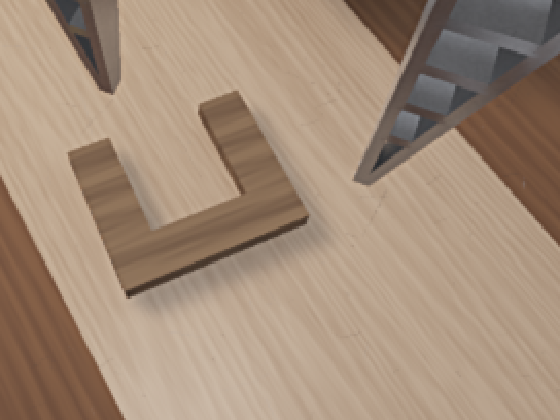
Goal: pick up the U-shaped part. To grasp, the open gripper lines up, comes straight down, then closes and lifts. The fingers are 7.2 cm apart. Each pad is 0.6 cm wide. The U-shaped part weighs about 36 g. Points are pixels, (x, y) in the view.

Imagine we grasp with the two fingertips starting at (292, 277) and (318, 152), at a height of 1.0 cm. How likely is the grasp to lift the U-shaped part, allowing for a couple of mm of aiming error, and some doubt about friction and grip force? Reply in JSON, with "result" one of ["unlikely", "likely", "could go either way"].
{"result": "unlikely"}
